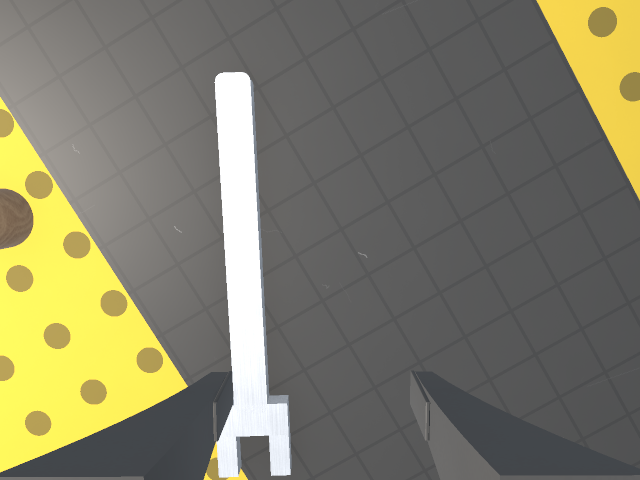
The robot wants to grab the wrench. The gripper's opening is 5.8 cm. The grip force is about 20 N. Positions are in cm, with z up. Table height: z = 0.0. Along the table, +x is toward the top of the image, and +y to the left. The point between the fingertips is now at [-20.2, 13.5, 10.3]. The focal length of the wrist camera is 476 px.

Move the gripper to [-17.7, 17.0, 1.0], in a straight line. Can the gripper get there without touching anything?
Yes

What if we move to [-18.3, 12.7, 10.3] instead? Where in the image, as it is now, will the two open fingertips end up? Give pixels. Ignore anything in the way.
[255, 329] and [435, 329]

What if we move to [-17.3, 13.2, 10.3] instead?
[240, 300] and [421, 300]

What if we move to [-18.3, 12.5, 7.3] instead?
[271, 305] and [422, 305]

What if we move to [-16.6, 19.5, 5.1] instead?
[111, 254] and [247, 254]

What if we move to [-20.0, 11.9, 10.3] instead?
[280, 381] and [457, 381]
